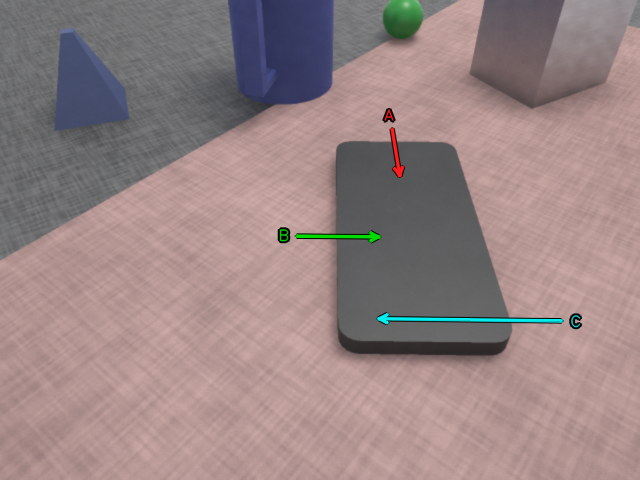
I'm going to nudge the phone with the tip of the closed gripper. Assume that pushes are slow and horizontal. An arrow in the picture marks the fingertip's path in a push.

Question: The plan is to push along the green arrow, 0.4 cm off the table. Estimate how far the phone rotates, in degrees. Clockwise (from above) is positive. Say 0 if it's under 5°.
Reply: -11
